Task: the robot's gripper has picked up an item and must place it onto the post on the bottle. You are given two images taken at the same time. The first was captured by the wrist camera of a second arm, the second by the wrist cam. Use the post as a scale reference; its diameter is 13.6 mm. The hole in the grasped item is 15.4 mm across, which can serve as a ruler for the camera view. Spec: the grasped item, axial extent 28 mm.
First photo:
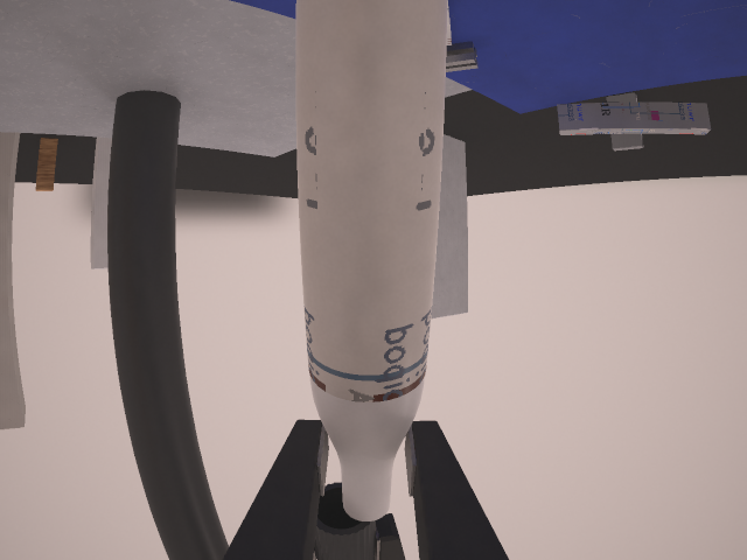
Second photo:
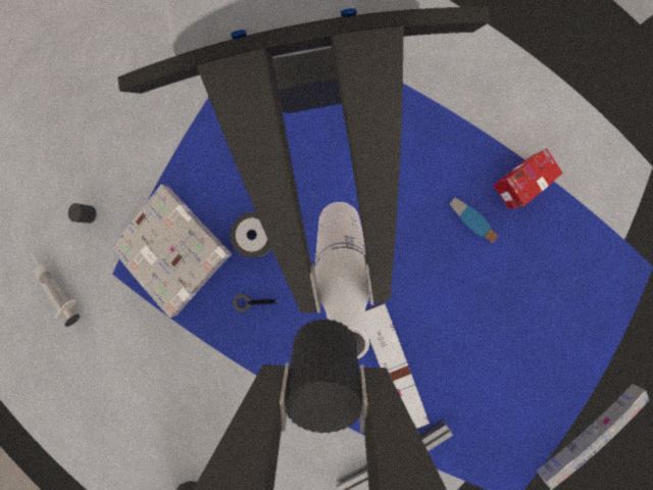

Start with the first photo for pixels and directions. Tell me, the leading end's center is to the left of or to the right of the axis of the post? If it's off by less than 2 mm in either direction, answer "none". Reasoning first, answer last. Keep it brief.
Leading end at (341, 507), post at (366, 503)
Gap along the axis ≈ 0.1 mm
Pushed straight on, it lands at (341, 507)
Its miss has a component of 24.9 px left
Scale that way ≈ 3.48 px/mm
Offset = 24.9 / 3.48 = 7.2 mm
Answer: Left

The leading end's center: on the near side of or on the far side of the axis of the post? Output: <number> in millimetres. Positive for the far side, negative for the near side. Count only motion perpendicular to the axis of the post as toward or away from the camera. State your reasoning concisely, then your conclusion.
The first photo: leading end at (341, 507), post at (366, 503)
The second photo: leading end at (324, 344), post at (347, 345)
Let g be the gap along the axis, d the offset away from the first photo's camera, and s the offset to the right in the first photo
s ≈ -7.2 mm
In the first photo it looks 1.4 mm out along the axis: 0.58 g - 0.81 d - 0.04 s = 1.4
In the second photo it looks -0.7 mm out along the axis: 0.6 g + 0.8 d - 0.03 s = -0.7
Solving: g = 0.2 mm, d = -1.3 mm
Answer: -1.3

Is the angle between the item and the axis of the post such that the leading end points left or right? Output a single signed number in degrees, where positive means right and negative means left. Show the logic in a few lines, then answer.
Leading end at (341, 507)
20 mm back along its center line: (344, 541)
If it were straight, that would be at (344, 541)
The difference has a component of 0.0 px right
At about 3.13 px/mm, that's 0.0 / 3.13 = 0.0 mm
Its tail end leans asin(0.0 / 20) = 0° that way
Answer: 0

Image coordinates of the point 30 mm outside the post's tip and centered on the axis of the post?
(366, 551)

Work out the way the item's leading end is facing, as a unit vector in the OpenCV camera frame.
[0.01, -0.91, -0.41]

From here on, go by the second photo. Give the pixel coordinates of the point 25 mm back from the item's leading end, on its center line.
(323, 400)

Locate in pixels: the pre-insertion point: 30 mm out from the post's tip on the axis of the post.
(352, 415)

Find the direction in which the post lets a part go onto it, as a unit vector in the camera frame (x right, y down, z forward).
[0.01, -0.37, 0.93]

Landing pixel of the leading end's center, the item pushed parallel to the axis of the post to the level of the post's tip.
(324, 344)
